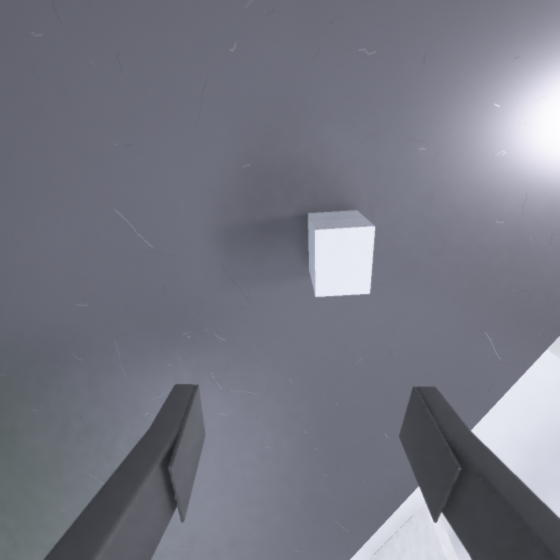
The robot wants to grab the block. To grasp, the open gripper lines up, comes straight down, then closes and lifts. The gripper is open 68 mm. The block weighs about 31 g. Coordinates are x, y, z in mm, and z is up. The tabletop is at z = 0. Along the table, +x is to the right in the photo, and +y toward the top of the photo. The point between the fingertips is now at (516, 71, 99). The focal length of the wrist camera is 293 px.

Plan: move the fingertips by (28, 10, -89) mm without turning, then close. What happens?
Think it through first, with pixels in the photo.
Open fingertips: (282, 273) and (396, 275)
Their height above the table: 9 mm
Way in: clear.
The fingers overlap it by 26 mm from their tips.
Width at the pads: 28 mm
Once gripped, the pads press on it head-on.
Weight: about 31 g
Center of mass: (337, 251), 14 mm horizontally from the middle of where it's gripped
The pads can hold that.
Answer: It's held firmly, and lifts cleanly.

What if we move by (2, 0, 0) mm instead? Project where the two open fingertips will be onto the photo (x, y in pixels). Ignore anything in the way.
(208, 410) and (411, 412)

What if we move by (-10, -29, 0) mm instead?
(184, 465) and (364, 466)

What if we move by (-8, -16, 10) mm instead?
(174, 470) and (382, 471)
